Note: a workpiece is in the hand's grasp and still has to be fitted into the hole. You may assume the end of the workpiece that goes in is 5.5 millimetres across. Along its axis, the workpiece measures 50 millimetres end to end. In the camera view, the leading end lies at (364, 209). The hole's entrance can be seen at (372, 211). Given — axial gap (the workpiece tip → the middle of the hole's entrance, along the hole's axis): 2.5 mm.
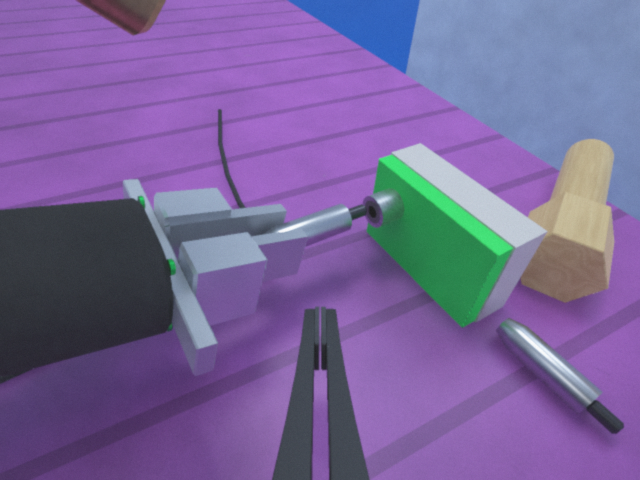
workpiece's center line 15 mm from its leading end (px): (336, 219)
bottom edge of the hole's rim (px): (374, 218)
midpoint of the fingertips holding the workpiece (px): (291, 238)
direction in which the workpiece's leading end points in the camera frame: [0.85, -0.33, 0.41]
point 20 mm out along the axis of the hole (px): (334, 226)
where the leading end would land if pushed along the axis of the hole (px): (368, 207)
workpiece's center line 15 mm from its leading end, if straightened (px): (336, 219)
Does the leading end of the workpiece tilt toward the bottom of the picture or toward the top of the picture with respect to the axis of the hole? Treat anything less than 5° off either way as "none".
none
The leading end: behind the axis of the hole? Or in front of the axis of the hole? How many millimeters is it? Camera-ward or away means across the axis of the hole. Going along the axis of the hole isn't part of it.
1.5 mm behind
